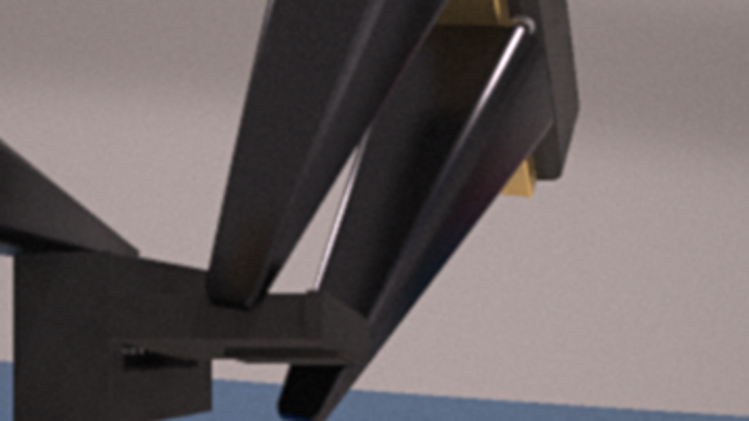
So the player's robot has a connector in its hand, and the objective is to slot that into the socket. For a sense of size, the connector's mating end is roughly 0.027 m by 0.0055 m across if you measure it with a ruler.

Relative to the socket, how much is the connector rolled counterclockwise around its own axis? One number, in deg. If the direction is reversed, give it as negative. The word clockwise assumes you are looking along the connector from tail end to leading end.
-7

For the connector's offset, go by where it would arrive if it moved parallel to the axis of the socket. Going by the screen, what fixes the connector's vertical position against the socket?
Bring it lower

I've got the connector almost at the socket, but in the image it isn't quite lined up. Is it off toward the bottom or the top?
top

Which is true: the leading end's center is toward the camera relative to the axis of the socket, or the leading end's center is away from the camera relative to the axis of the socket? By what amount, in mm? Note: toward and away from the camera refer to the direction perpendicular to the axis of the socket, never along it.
Toward, 11.0 mm

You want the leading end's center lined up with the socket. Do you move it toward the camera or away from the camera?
Away

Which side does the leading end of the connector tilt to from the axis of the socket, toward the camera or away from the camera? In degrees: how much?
Toward, 1°

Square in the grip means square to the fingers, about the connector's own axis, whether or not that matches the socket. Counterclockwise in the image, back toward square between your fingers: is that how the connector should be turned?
No

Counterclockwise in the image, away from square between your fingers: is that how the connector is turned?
Yes

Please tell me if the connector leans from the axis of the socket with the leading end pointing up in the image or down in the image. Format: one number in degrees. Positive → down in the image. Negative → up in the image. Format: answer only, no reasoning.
0
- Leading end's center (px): (148, 330)
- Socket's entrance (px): (163, 350)
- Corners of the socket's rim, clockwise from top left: (123, 330), (197, 332), (197, 367), (123, 372)
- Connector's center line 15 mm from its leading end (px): (249, 330)
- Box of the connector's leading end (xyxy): [103, 295, 185, 359]
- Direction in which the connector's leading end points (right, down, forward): [-0.97, 0.00, 0.25]
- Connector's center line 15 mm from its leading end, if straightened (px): (249, 330)
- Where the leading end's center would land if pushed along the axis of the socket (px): (131, 330)
